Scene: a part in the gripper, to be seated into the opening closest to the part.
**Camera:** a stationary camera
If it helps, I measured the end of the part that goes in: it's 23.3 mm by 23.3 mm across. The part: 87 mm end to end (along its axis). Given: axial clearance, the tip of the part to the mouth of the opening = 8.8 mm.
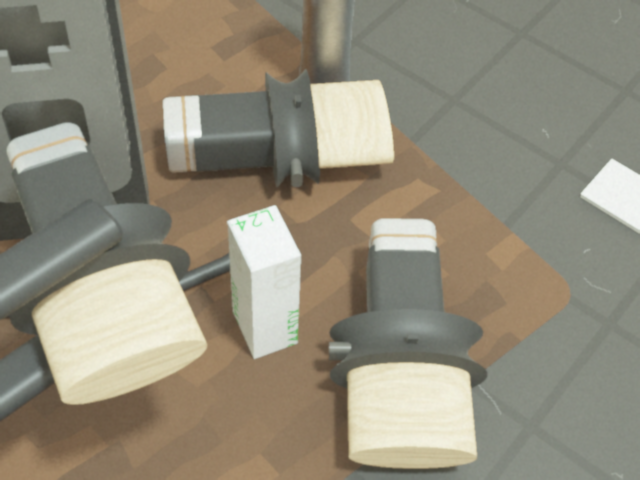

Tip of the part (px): [47, 154]
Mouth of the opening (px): [47, 127]
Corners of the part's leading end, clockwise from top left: [5, 141], [75, 119], [87, 166], [21, 188]
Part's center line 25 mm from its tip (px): [70, 210]
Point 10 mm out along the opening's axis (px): [47, 151]
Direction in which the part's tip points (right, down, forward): [-0.42, -0.72, 0.55]
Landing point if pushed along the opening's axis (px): [47, 133]

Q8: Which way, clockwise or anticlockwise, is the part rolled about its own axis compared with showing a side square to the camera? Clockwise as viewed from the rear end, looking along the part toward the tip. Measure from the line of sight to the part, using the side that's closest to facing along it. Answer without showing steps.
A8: Clockwise

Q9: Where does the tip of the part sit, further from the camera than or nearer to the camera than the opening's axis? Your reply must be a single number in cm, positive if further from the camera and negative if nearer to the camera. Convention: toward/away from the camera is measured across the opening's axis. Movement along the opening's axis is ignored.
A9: +0.3

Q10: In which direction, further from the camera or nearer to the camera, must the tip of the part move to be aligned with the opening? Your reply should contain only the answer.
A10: Nearer

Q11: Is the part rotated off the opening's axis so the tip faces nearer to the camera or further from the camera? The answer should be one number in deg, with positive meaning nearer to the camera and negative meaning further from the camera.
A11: -6

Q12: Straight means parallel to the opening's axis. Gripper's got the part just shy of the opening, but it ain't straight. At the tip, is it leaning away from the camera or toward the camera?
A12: Away

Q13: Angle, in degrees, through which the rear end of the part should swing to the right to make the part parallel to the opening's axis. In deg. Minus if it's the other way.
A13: -15

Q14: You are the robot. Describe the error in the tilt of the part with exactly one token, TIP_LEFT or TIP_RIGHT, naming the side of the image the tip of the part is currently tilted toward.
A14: TIP_LEFT

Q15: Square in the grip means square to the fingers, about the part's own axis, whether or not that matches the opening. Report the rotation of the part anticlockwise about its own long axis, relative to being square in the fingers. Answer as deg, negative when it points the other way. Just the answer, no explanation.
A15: 0

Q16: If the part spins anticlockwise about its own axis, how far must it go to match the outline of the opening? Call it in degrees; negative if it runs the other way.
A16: -1
